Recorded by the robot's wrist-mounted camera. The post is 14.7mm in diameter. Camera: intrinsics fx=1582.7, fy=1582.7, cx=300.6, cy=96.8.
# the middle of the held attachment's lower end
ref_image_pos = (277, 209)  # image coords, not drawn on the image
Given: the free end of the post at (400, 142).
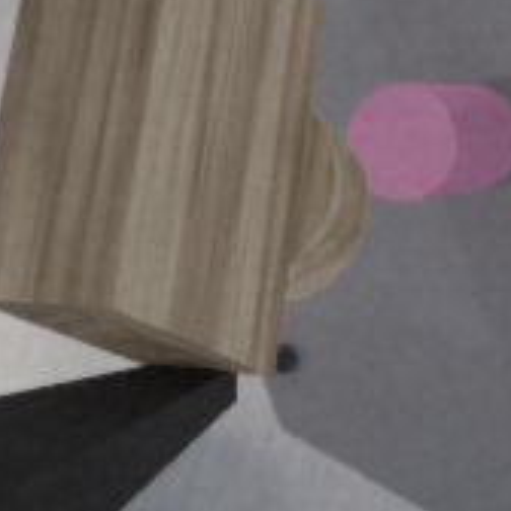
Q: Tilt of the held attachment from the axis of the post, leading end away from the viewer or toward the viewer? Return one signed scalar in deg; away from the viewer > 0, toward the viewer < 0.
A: 6
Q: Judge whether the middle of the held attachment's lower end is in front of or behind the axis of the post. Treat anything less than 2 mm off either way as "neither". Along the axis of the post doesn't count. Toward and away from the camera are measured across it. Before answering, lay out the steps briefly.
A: Leading end at (277, 209), post at (400, 142)
Gap along the axis ≈ 28.5 mm
Pushed straight on, it lands at (376, 195)
Its miss has a component of 29.4 px away from the viewer
Scale that way ≈ 7.41 px/mm
Offset = 29.4 / 7.41 = 4.0 mm
Answer: behind
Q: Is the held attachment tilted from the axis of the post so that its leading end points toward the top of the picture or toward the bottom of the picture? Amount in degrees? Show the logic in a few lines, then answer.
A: Leading end at (277, 209)
30 mm back along its center line: (159, 128)
If it were straight, that would be at (135, 230)
The difference has a component of 98.9 px toward the top of the picture
At about 10.83 px/mm, that's 98.9 / 10.83 = 9.1 mm
Its tail end leans asin(9.1 / 30) = 18° that way, so its leading end points toward the bottom of the picture
Answer: down, 18°
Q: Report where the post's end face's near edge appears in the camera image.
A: (455, 136)
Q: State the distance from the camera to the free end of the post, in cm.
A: 19.8 cm
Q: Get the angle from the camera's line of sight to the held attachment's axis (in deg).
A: 26°
